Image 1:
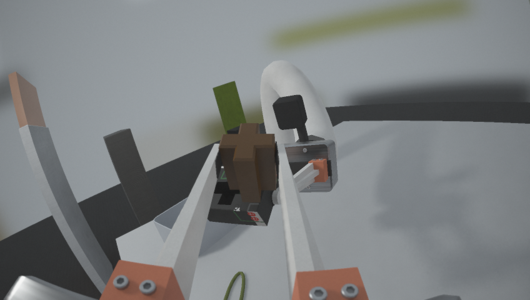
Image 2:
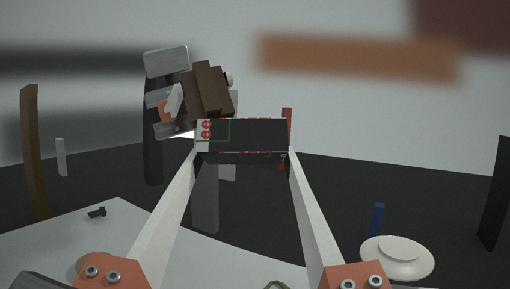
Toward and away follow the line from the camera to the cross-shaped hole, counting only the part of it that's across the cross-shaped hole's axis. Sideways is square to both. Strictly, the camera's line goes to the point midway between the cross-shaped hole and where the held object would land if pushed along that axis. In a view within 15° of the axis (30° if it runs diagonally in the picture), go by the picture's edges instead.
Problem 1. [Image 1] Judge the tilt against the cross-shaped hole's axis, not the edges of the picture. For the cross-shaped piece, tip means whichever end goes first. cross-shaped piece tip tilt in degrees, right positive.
-13
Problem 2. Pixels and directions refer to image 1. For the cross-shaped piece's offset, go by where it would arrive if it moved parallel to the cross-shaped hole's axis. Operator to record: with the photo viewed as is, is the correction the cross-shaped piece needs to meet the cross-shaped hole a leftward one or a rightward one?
Leftward
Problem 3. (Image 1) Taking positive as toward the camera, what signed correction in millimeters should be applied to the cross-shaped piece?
-18.0 mm
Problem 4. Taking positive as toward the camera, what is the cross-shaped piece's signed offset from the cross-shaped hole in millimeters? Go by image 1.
+18.0 mm
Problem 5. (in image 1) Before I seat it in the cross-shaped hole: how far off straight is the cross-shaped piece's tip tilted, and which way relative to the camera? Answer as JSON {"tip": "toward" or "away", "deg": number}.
{"tip": "away", "deg": 12}
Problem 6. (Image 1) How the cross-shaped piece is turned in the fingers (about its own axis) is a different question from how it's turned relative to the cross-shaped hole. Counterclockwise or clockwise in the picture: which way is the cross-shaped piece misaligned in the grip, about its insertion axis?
clockwise
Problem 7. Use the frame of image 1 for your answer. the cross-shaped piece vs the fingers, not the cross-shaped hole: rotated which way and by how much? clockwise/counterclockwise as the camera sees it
clockwise, 4°
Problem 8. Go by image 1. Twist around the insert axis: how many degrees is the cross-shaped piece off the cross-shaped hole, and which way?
12°, counterclockwise
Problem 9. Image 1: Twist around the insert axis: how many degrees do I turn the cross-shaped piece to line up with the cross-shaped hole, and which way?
12°, clockwise
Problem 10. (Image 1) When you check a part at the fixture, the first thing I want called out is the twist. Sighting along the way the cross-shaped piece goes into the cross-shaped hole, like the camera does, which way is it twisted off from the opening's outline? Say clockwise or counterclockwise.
counterclockwise
